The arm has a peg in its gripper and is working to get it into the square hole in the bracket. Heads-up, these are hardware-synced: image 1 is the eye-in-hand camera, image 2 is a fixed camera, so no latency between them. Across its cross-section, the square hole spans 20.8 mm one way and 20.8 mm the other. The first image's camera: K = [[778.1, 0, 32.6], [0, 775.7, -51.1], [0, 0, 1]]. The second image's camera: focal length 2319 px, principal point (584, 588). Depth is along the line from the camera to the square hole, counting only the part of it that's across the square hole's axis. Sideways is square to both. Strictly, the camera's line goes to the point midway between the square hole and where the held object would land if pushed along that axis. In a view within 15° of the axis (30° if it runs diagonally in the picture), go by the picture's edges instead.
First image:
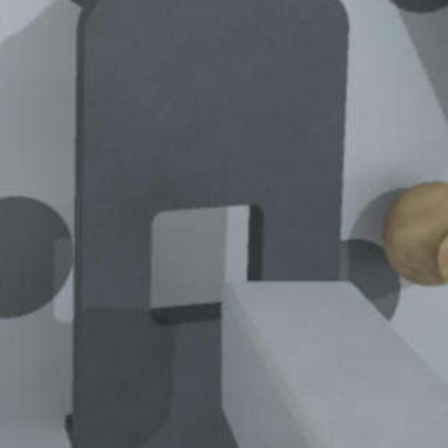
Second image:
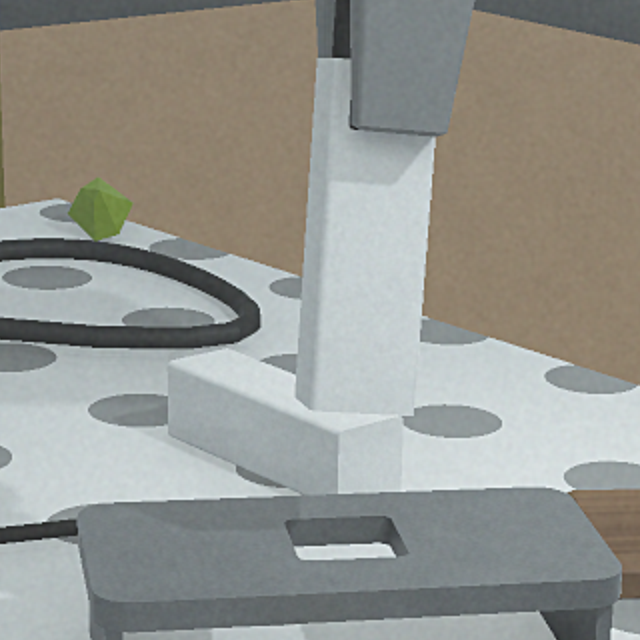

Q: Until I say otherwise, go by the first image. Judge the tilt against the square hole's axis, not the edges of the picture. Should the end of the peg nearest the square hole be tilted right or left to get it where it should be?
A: left
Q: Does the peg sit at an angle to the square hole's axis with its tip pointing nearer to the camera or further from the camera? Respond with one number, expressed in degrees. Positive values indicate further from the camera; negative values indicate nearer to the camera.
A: 10
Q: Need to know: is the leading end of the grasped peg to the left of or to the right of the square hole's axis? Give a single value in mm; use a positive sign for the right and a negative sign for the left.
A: 1
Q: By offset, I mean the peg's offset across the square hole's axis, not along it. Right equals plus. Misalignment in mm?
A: 1 mm
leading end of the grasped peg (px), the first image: (289, 348)
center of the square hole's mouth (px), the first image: (207, 265)
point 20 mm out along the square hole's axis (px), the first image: (261, 328)
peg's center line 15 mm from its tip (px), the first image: (329, 411)
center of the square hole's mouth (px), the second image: (345, 537)
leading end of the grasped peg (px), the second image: (353, 406)
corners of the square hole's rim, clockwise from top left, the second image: (282, 519), (389, 515), (410, 555), (299, 561)
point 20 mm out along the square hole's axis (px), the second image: (348, 437)
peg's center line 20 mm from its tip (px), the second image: (361, 297)
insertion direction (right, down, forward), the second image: [-0.06, 0.92, 0.39]
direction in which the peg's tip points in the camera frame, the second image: [-0.09, 0.98, 0.20]
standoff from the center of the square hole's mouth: 27 mm
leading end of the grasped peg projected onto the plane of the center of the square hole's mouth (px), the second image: (350, 539)
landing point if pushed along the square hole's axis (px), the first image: (213, 261)
